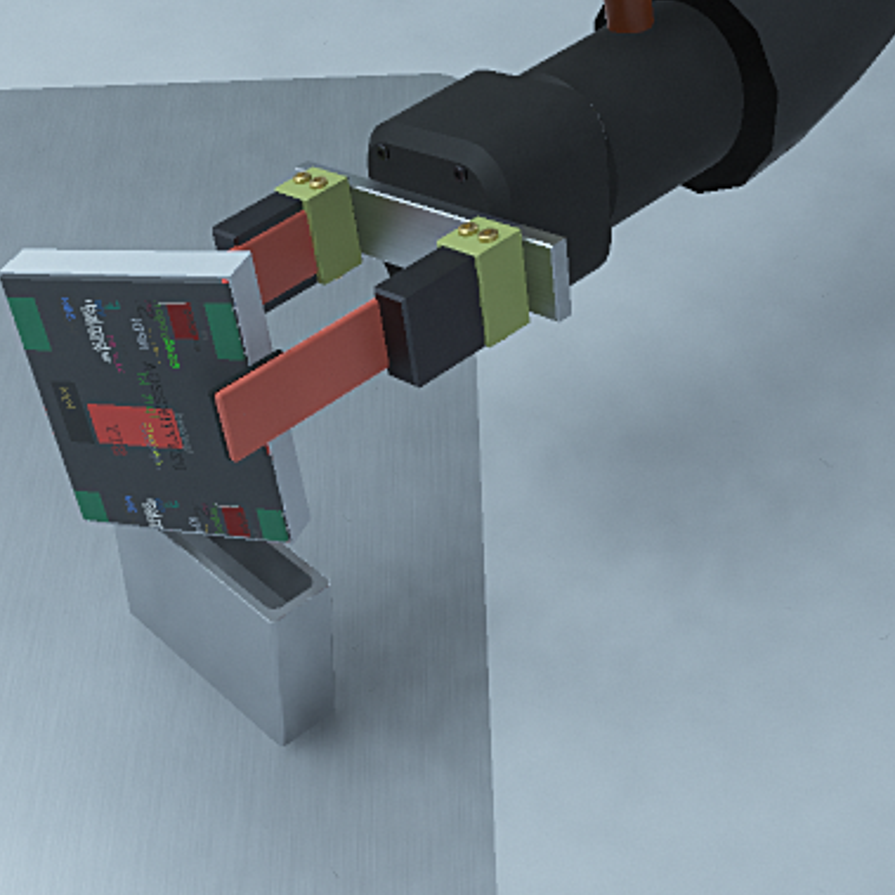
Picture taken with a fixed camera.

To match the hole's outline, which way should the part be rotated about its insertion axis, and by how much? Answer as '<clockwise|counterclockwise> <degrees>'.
clockwise 25
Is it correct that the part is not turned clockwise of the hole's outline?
Yes
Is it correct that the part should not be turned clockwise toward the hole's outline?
No
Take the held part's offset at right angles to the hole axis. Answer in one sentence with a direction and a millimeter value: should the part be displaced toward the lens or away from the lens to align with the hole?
It should be displaced 4 mm away from the lens.
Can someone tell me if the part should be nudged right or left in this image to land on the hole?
It should be nudged right.
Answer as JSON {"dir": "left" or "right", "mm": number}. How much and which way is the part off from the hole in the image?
{"dir": "left", "mm": 6}
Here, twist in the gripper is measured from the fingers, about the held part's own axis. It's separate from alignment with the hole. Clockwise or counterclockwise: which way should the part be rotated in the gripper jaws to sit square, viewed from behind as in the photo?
Clockwise
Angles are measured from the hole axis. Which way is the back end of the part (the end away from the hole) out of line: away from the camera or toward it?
Away from the camera
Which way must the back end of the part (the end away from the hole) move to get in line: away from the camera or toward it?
Toward it
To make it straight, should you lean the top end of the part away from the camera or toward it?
toward
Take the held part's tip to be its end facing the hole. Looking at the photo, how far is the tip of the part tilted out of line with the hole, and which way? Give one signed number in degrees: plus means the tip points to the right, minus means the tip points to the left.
7°
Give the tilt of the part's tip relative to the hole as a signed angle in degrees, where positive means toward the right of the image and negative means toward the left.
+7°
